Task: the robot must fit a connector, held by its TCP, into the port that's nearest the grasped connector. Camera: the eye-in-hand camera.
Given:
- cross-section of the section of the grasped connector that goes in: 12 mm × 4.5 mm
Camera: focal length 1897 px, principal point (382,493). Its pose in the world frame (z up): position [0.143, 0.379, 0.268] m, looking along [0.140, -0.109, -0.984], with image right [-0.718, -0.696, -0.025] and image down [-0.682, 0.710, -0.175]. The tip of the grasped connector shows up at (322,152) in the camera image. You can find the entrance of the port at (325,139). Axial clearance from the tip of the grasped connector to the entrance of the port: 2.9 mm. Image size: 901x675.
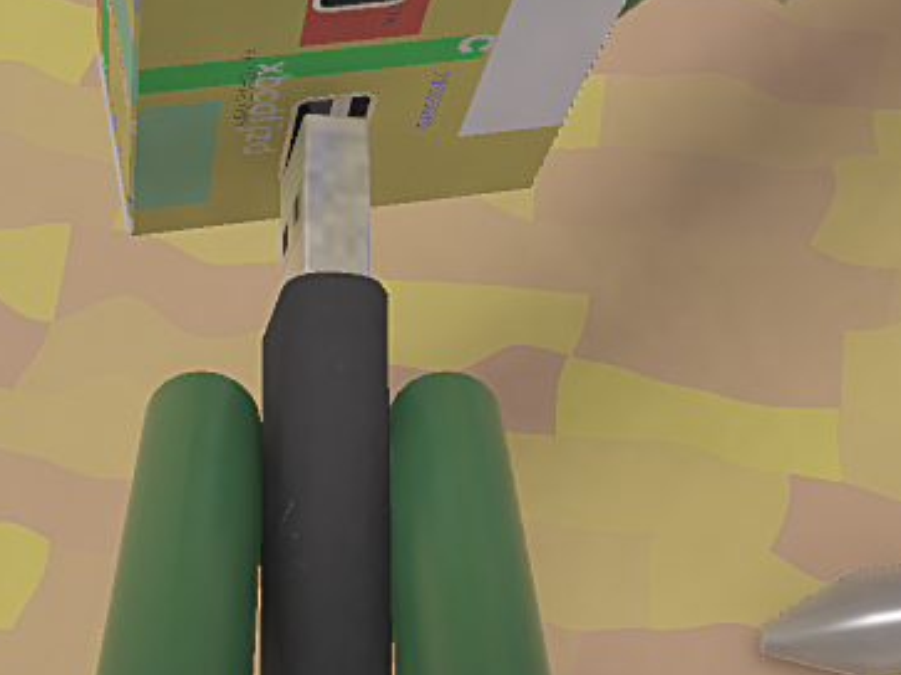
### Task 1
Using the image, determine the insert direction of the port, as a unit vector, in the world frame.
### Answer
[0.82, -0.57, -0.06]
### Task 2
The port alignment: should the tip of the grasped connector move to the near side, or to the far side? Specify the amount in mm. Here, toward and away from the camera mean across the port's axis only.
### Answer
4 mm to the far side
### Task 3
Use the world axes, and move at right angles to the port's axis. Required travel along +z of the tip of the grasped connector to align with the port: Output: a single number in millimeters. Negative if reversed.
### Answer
-4
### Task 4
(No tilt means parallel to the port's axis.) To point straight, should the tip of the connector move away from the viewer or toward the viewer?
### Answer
toward
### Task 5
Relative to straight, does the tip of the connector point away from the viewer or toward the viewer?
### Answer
away
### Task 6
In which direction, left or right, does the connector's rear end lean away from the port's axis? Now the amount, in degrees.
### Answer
10° left
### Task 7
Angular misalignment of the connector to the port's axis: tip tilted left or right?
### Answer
Right
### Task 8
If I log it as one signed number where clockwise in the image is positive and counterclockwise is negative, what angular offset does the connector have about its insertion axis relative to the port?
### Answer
3°
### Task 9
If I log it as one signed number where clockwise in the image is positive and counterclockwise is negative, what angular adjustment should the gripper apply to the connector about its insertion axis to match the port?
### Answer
-3°
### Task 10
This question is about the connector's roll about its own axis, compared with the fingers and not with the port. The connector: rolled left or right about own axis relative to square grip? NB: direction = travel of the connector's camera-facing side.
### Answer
Right
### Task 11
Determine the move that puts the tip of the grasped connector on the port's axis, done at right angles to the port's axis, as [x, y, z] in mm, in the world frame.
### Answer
[-0.5, -0.2, -4.2]
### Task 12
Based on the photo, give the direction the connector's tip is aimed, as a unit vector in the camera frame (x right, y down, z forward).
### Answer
[-0.01, -0.96, 0.27]
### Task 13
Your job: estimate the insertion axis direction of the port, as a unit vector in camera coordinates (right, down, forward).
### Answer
[-0.19, -0.95, 0.24]
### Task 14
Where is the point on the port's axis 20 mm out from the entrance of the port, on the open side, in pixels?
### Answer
(376,394)
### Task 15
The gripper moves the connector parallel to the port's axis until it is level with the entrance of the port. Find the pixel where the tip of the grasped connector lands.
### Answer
(315,115)
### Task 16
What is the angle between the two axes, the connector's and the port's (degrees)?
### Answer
10
